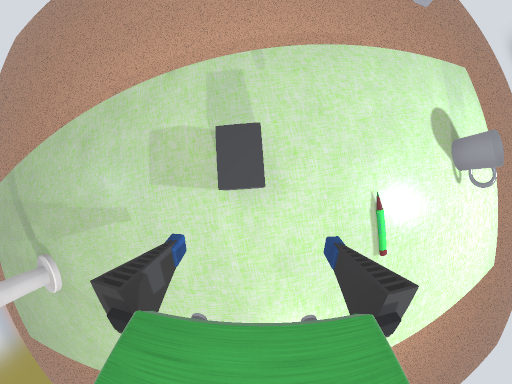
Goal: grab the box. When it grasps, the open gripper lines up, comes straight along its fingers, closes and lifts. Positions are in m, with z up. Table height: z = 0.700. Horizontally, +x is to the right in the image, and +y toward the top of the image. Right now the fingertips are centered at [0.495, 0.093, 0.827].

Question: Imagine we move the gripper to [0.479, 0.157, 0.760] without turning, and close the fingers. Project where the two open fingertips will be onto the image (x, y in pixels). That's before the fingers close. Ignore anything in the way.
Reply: [192, 163] and [287, 164]

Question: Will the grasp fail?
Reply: No.

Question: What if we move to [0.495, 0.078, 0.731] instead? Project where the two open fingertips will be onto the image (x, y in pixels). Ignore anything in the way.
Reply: [214, 235] and [296, 236]

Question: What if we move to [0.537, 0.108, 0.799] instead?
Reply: [247, 217] and [358, 216]

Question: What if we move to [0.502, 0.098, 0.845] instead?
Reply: [186, 243] and [345, 244]

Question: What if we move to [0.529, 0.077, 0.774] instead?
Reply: [240, 246] and [338, 245]
